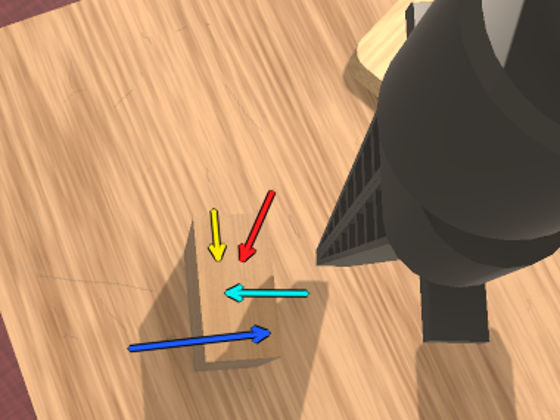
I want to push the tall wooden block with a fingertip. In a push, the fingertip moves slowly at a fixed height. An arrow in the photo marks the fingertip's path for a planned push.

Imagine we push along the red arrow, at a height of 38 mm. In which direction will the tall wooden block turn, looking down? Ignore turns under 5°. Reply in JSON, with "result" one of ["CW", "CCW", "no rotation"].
{"result": "no rotation"}
